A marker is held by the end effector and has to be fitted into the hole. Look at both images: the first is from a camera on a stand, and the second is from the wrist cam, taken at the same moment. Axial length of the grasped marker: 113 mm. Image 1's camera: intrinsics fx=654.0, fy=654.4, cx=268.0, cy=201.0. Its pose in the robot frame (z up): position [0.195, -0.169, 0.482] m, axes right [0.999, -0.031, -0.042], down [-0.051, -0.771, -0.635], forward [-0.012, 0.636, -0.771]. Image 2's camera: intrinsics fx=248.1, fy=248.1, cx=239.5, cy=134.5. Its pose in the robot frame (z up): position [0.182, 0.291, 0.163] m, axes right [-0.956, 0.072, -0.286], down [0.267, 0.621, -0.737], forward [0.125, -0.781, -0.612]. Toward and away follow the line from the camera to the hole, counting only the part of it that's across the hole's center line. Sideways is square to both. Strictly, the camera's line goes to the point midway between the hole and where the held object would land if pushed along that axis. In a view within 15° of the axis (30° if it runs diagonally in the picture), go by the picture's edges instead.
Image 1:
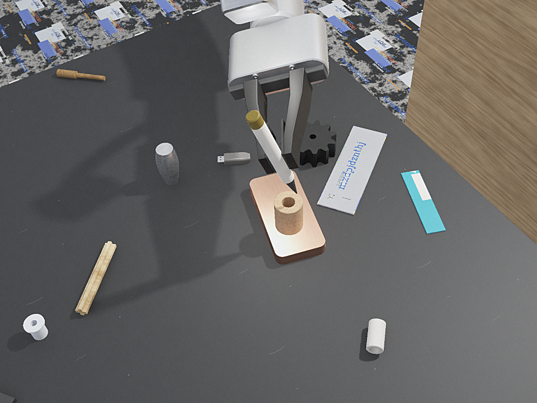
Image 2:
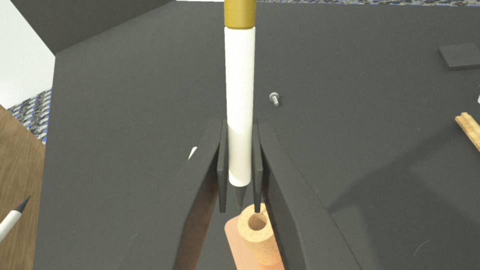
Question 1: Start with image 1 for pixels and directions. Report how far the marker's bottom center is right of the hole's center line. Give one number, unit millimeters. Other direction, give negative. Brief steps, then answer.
Bottom at (296, 193), hole at (288, 201)
Gap along the axis ≈ 12.5 mm
Pushed straight in, it lands at (296, 202)
Its miss has a component of 8.4 px right
Scale that way ≈ 1.11 px/mm
Offset = 8.4 / 1.11 = 7.6 mm
Answer: 7.6
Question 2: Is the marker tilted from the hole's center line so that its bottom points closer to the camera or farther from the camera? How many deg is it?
7° farther
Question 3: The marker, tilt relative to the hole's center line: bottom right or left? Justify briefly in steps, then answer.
Bottom at (296, 193)
50 mm back along its center line: (278, 162)
If it were straight, that would be at (296, 154)
The difference has a component of 17.5 px left
At about 1.21 px/mm, that's 17.5 / 1.21 = 14.5 mm
Its top leans asin(14.5 / 50) = 17° that way, so its bottom points right
Answer: Right
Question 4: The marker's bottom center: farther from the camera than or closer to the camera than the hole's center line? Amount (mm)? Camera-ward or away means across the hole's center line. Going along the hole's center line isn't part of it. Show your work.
Image 1: bottom at (296, 193), hole at (288, 201)
Image 2: bottom at (240, 211), hole at (257, 221)
Let g be the gap along the axis, d the offset away from image 1's camera, and s the offset to the right in image 1
s ≈ 7.5 mm
In image 1 it looks 7.4 mm out along the axis: 0.63 g + 0.77 d - 0.01 s = 7.4
In image 2 it looks 9.1 mm out along the axis: 0.55 g - 0.8 d + 0.25 s = 9.1
Solving: g = 12.4 mm, d = -0.5 mm
Answer: 0.5 mm closer
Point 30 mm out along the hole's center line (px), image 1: (287, 179)
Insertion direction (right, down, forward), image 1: [0.04, 0.64, 0.77]
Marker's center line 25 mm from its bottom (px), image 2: (240, 180)
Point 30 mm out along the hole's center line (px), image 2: (244, 192)
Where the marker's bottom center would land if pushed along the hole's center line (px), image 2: (245, 222)
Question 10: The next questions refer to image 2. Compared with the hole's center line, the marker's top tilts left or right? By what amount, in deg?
18° right
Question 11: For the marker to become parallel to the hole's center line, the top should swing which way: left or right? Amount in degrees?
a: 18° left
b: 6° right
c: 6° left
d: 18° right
a
